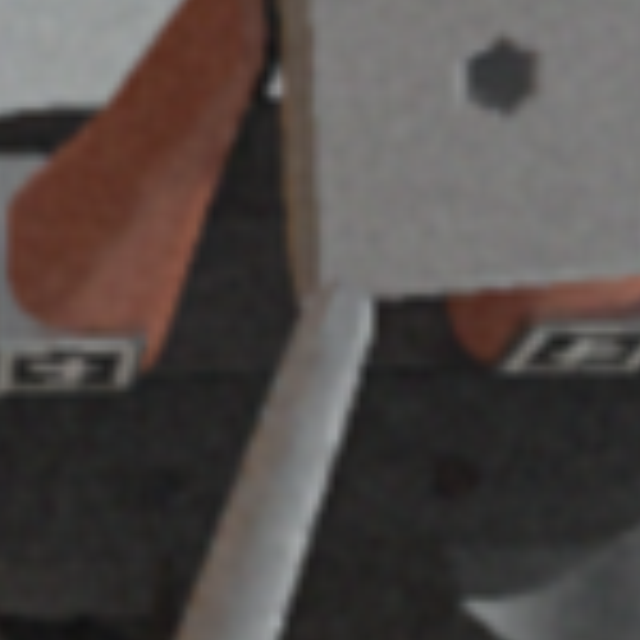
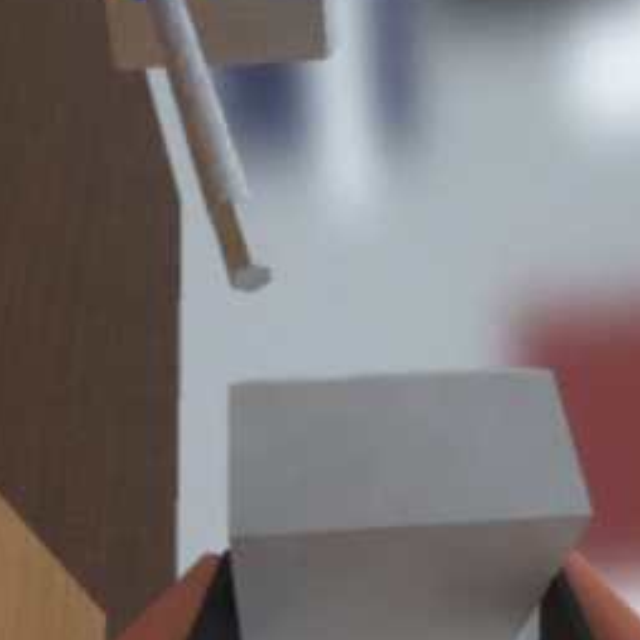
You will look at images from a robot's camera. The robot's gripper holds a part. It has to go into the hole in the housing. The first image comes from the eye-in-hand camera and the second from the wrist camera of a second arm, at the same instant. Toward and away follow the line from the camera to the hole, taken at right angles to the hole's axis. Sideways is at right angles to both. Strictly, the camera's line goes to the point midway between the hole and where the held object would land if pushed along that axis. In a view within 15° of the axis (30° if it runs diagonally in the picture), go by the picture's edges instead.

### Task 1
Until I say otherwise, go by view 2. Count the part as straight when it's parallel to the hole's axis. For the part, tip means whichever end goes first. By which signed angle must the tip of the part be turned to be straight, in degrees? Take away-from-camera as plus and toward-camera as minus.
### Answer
-2°
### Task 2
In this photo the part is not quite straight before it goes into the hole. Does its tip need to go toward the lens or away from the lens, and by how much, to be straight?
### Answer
Toward the lens, 2°
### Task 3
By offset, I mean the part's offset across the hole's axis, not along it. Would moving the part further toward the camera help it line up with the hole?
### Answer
No
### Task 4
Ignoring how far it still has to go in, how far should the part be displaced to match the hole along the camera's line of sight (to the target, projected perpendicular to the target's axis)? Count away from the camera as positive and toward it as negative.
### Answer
+12.1 mm
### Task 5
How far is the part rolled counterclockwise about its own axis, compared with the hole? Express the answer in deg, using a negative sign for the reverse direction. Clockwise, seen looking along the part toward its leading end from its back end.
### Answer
0
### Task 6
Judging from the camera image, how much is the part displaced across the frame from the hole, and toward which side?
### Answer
12.6 mm toward the left
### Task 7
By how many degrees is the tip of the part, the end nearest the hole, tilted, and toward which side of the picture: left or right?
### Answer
12° to the right
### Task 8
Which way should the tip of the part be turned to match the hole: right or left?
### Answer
Left
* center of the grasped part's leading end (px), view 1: [340, 309]
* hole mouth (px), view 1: [499, 79]
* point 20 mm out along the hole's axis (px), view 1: [540, 160]
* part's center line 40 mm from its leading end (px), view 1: [248, 577]
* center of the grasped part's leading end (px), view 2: [252, 278]
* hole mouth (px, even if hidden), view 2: [386, 460]
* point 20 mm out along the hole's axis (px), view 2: [367, 316]
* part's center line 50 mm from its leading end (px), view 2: [170, 18]
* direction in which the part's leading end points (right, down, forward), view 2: [0.31, 0.77, -0.57]
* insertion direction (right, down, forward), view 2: [0.10, 0.78, -0.61]
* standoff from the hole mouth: 16.6 mm
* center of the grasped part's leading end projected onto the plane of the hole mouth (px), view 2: [255, 409]
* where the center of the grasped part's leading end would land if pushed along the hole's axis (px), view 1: [324, 232]
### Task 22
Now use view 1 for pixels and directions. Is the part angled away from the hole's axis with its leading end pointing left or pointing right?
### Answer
right
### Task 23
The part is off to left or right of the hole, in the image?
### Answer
Left
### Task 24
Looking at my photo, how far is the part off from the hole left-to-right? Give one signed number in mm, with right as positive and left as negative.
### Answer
-16.1 mm
